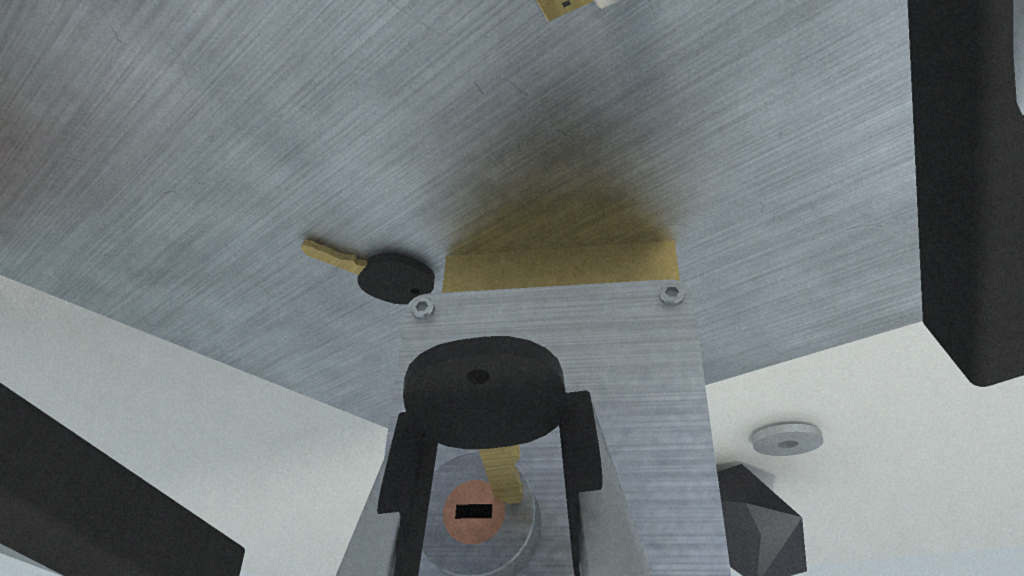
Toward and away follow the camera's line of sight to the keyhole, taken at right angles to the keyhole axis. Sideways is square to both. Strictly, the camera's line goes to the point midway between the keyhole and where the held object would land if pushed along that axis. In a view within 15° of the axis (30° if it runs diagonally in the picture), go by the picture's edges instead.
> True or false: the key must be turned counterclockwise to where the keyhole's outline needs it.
False
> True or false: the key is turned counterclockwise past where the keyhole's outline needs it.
True
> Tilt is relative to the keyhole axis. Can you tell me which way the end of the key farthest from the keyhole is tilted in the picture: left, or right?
Right
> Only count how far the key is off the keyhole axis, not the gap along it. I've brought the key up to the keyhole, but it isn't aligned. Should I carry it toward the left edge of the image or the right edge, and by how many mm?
The left edge, 8.9 mm
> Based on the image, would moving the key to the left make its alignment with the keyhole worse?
No
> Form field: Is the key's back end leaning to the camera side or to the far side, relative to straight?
The back end leans 8° to the far side.
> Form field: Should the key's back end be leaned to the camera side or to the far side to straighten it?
The back end should be leaned 8° to the camera side.
